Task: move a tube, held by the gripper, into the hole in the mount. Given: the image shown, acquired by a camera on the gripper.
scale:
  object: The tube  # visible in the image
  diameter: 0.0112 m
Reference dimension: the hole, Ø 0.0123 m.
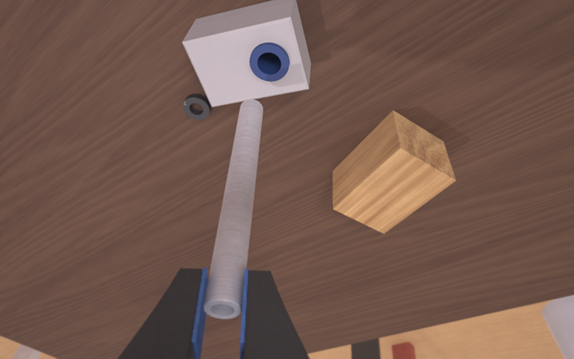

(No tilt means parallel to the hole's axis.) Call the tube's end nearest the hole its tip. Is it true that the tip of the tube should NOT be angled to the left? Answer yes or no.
yes

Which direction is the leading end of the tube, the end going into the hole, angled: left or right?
left
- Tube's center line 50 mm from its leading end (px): (241, 179)
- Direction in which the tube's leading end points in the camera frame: [0.01, -0.69, 0.73]
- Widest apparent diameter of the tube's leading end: 23 px
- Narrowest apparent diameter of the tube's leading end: 19 px

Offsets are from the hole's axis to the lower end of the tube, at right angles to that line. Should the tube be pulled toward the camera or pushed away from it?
pulled

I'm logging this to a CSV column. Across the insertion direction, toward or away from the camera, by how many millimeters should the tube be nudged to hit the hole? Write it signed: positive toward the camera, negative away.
12.7
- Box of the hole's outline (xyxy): [257, 52, 281, 74]

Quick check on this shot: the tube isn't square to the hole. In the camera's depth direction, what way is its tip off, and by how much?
Away from the camera, 2°

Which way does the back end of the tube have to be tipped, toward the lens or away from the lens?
Away from the lens
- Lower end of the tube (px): (251, 109)

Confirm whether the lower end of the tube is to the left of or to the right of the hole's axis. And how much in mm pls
Left, 3.1 mm
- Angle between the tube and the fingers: 2 degrees
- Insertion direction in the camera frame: [0.08, -0.70, 0.71]
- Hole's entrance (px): (269, 63)
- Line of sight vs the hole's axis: 29 degrees
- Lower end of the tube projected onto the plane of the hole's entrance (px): (258, 83)
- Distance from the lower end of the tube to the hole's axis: 13.1 mm
